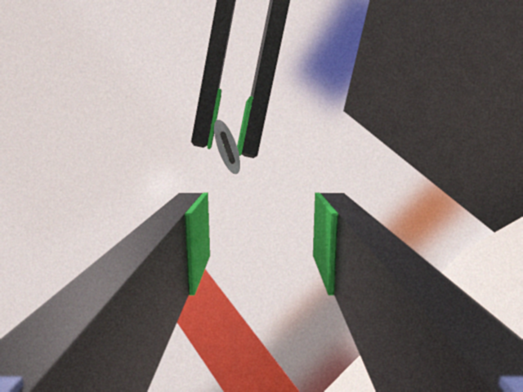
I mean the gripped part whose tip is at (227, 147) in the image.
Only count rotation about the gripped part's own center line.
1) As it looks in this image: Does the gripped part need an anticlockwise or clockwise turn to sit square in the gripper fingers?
Clockwise
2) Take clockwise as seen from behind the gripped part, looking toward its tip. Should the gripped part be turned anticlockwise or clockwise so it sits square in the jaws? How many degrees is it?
31° anticlockwise
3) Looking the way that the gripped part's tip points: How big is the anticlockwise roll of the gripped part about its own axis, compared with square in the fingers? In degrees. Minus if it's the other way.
-31
